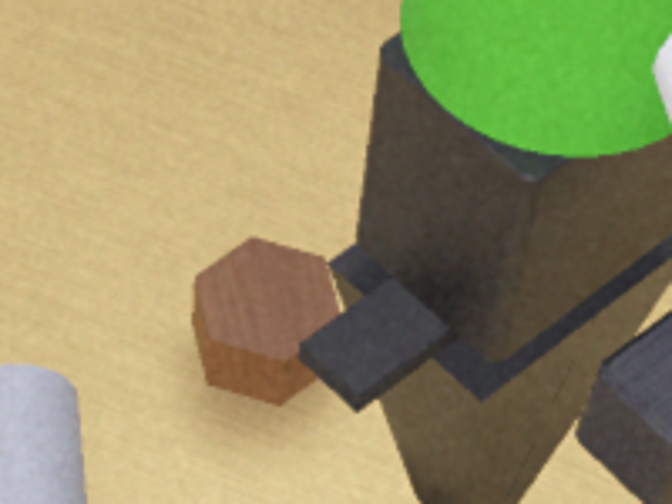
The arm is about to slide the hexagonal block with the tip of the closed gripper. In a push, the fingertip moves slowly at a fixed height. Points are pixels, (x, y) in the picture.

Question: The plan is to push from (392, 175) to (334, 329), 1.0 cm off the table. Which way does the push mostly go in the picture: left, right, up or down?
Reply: down

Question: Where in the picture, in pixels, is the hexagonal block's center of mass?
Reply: (266, 321)

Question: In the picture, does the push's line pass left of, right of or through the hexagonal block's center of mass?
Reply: Right of it

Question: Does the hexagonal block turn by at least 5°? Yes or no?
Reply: Yes
